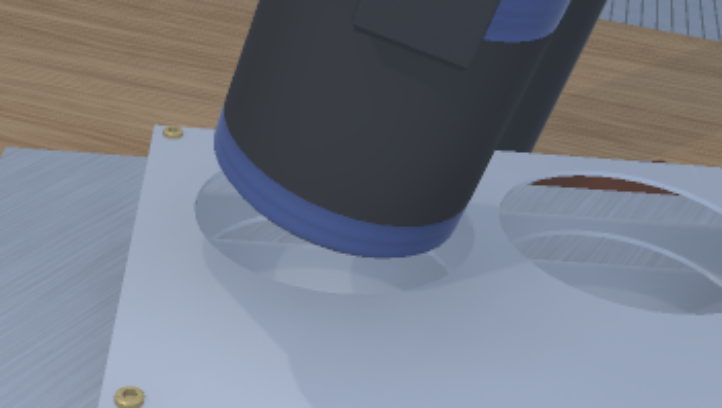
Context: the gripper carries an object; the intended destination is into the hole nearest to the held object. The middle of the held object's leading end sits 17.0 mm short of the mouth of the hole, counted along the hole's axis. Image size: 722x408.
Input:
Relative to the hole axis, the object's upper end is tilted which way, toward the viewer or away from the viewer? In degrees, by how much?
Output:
toward, 5°
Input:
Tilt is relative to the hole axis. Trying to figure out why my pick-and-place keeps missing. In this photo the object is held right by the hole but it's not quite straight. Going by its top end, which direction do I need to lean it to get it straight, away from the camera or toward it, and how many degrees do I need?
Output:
Away from the camera, 5°
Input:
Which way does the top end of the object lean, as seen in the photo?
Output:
Right
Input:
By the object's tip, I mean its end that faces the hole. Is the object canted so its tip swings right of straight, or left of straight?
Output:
Left
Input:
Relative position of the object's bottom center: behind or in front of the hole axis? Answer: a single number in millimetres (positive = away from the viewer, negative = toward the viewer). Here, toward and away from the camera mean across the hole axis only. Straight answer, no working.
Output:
-12.5
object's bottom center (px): [335, 177]
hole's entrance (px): [335, 214]
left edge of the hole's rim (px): [196, 196]
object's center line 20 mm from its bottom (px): [365, 107]
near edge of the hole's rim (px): [325, 291]
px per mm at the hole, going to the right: 4.0
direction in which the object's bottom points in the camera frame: [-0.33, 0.80, 0.50]
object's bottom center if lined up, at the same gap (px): [343, 153]
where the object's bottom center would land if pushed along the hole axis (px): [327, 239]
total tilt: 14°
